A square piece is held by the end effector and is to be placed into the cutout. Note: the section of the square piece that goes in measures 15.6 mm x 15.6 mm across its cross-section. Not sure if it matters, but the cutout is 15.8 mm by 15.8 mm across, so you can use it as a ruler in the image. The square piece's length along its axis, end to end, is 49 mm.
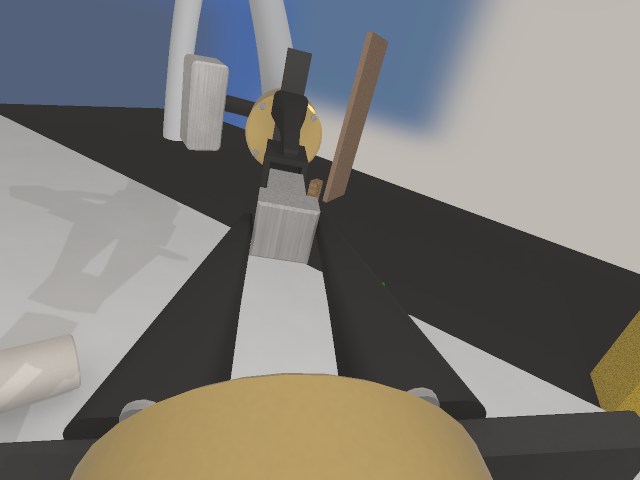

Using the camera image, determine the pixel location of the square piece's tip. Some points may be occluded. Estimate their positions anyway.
(283, 187)
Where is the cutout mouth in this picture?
(283, 179)
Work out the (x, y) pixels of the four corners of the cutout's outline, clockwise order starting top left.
(270, 161), (302, 167), (295, 197), (265, 191)
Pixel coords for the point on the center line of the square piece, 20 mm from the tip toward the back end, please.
(283, 203)
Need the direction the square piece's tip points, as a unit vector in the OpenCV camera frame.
[-0.08, -0.48, 0.87]
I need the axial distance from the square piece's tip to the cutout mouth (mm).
10.4
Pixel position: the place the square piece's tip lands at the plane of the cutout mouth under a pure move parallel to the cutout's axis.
(283, 179)
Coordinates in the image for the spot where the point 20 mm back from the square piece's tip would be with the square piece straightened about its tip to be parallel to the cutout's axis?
(284, 203)
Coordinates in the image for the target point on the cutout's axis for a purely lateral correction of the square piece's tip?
(283, 187)
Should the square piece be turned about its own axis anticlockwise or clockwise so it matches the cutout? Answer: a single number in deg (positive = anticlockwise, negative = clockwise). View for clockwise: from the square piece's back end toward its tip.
0
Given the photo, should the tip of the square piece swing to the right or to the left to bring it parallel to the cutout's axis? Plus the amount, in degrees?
0°
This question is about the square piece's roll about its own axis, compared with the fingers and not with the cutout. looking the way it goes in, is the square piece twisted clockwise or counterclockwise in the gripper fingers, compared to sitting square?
clockwise
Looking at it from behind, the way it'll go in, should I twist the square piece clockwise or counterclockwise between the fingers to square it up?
counterclockwise
